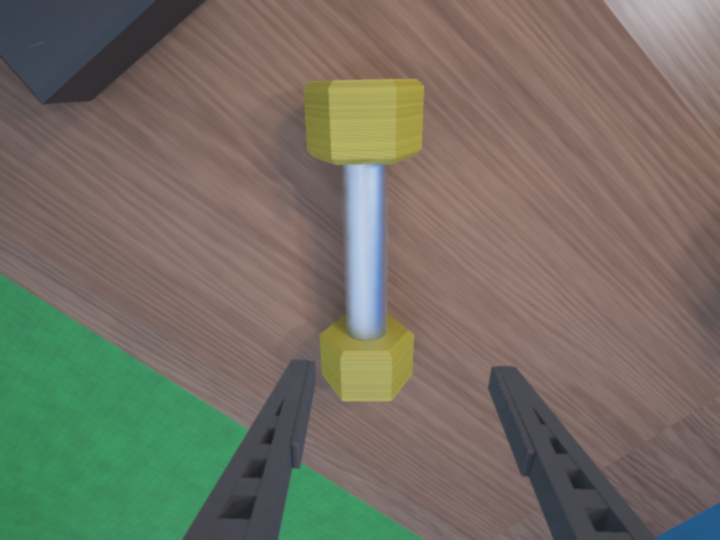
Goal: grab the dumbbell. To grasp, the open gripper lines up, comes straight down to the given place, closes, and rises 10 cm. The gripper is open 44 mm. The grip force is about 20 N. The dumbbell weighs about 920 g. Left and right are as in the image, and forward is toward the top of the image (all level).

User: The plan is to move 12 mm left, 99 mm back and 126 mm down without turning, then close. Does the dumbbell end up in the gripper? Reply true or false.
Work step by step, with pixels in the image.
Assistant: Open fingertips: (327, 374) and (398, 376)
Their height above the table: 25 mm
Way in: a finger hits the dumbbell at (400, 389).
Answer: false

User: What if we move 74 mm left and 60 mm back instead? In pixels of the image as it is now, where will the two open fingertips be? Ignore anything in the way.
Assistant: (91, 523) and (230, 528)

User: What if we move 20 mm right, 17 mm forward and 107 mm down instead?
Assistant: (384, 199) and (478, 201)

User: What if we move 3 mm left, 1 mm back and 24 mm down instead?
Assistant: (314, 325) and (457, 330)

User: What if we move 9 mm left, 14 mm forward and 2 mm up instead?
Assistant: (273, 326) and (460, 332)

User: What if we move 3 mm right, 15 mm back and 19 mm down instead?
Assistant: (335, 373) and (477, 377)

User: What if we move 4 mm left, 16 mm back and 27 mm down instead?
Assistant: (314, 360) and (448, 364)

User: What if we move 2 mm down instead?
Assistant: (316, 367) and (487, 372)

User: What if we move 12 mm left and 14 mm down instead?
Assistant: (280, 340) and (435, 344)
